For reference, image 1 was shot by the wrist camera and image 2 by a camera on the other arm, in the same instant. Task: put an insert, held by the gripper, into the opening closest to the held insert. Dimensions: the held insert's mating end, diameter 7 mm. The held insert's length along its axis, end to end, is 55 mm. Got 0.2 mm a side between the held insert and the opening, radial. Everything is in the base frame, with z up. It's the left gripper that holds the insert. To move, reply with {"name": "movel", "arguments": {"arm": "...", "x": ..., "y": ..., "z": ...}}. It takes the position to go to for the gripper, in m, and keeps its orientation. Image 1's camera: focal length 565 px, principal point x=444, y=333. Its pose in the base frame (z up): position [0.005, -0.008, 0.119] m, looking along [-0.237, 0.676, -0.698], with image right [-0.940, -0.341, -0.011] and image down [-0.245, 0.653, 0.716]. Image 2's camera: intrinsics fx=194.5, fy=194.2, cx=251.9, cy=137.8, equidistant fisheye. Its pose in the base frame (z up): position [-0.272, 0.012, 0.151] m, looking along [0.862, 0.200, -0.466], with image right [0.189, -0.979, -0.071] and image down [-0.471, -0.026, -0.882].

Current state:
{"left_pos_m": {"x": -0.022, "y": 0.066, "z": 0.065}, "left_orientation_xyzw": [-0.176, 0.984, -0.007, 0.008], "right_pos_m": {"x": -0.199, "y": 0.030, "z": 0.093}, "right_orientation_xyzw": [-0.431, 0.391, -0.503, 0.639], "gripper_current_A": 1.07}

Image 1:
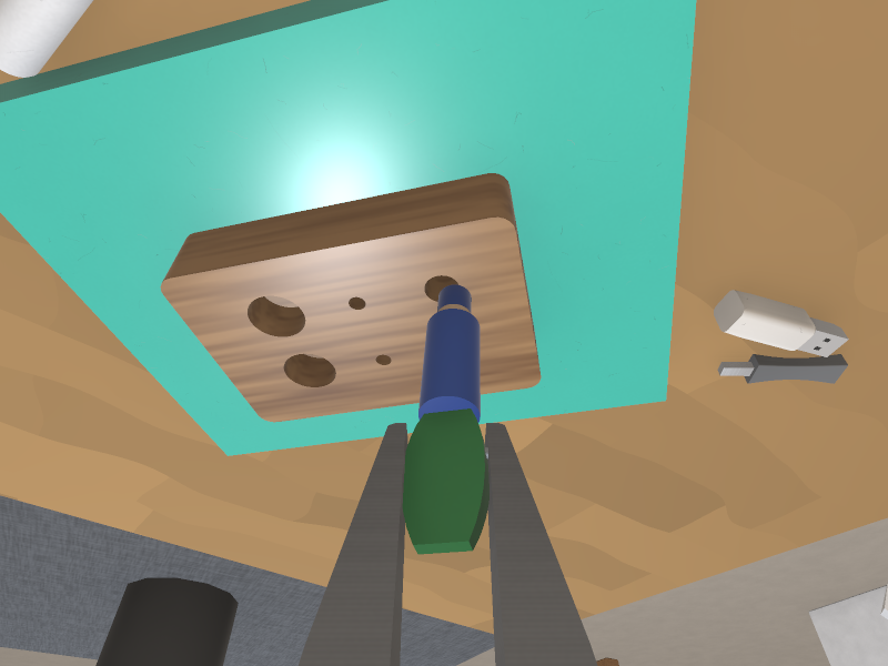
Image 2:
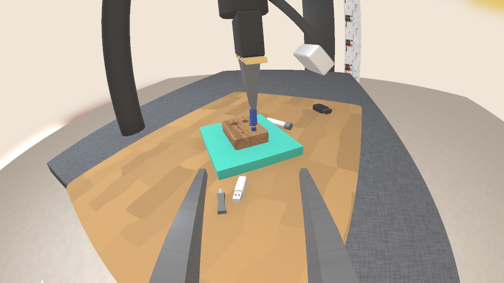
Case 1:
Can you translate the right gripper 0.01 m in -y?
{"name": "movel", "arguments": {"arm": "right", "x": -0.199, "y": 0.020, "z": 0.093}}
